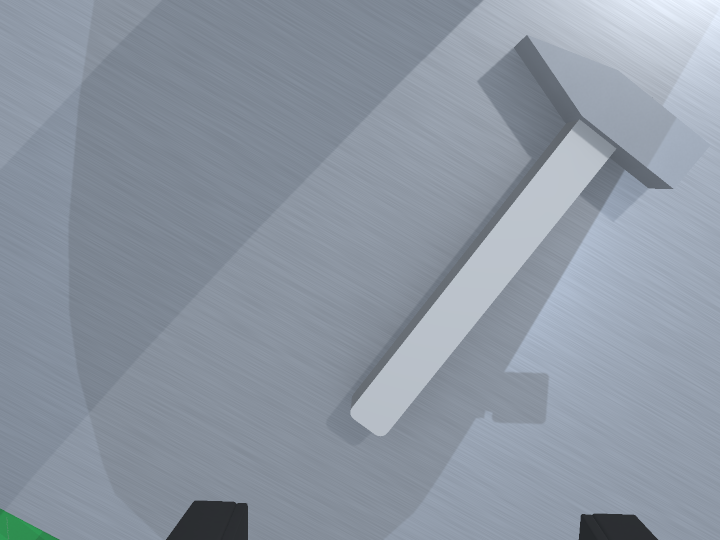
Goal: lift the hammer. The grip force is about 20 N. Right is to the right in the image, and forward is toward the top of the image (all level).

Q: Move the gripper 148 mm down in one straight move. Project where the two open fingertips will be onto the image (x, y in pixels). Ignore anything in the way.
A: (316, 339) and (466, 343)

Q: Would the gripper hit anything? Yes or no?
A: Yes

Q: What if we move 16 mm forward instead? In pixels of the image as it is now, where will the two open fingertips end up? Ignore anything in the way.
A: (246, 454) and (581, 464)

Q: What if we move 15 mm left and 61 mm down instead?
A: (243, 412) and (462, 419)
